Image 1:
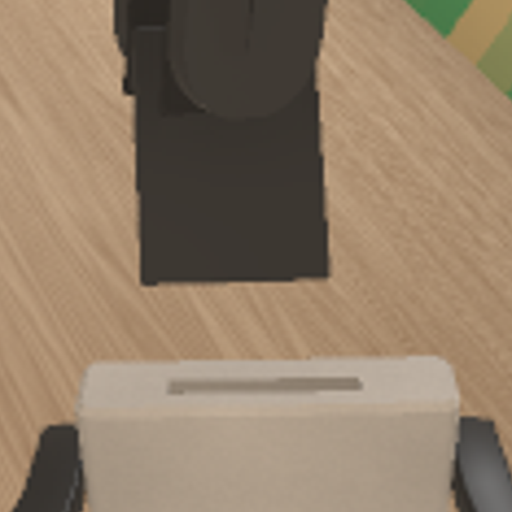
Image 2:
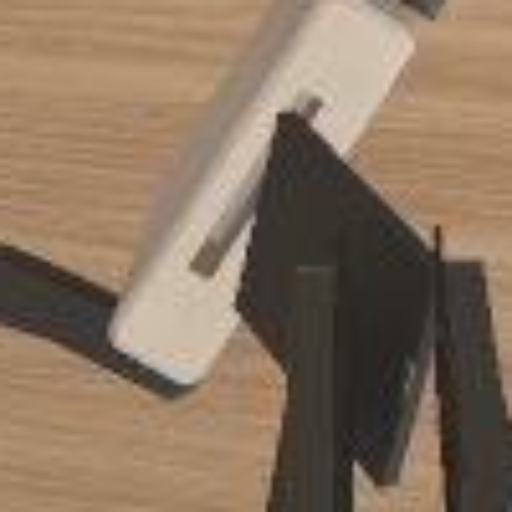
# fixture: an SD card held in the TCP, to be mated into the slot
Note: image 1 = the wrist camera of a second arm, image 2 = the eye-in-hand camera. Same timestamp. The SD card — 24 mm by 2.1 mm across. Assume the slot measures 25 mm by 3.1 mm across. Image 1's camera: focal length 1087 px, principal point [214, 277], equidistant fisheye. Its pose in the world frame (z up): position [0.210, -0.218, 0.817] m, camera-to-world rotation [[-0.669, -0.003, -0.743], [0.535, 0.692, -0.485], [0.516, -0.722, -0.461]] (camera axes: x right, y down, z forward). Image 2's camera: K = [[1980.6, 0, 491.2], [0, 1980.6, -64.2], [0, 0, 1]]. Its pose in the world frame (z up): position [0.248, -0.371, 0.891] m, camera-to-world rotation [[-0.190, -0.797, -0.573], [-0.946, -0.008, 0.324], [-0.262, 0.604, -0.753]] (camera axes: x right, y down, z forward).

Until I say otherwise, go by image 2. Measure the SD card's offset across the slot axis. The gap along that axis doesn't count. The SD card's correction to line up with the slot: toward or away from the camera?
Away
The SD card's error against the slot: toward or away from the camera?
Toward
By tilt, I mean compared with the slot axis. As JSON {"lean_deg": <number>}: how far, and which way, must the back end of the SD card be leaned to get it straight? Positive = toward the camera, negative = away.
{"lean_deg": 12}
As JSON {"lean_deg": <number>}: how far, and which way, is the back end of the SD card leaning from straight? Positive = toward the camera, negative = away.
{"lean_deg": -12}
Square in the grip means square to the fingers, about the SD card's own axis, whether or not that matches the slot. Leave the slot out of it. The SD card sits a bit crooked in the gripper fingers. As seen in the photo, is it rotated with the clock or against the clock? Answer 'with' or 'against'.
with
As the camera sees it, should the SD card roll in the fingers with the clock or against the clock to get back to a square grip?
against the clock
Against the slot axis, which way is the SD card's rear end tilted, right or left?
right
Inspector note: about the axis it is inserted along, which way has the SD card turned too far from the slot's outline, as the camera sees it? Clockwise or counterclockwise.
counterclockwise
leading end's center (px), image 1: [238, 282]
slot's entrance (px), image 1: [264, 385]
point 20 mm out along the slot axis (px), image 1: [261, 251]
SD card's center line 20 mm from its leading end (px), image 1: [229, 123]
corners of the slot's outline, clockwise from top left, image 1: [168, 380], [359, 376], [361, 390], [167, 393]
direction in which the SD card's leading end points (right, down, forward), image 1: [0.05, 1.00, -0.07]
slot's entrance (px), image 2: [255, 185]
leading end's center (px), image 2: [263, 209]
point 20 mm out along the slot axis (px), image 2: [244, 245]
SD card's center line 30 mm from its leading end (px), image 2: [406, 372]
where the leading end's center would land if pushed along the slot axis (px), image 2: [270, 165]
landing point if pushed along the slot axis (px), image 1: [241, 385]
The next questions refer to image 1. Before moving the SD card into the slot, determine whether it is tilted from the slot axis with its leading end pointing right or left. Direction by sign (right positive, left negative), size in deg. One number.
+2
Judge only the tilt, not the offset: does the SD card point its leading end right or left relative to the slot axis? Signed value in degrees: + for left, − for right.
-2
